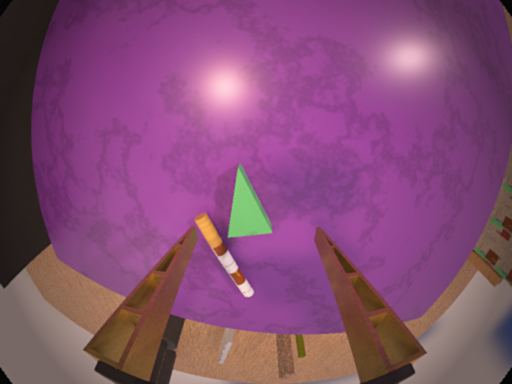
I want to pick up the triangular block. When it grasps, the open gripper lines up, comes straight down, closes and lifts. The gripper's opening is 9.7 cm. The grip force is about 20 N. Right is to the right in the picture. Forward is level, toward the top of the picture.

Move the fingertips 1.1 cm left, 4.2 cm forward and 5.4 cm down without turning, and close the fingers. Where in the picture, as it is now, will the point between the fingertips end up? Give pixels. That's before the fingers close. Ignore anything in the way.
(244, 166)

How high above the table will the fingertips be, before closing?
1.2 cm

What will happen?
It's held firmly, and lifts cleanly.
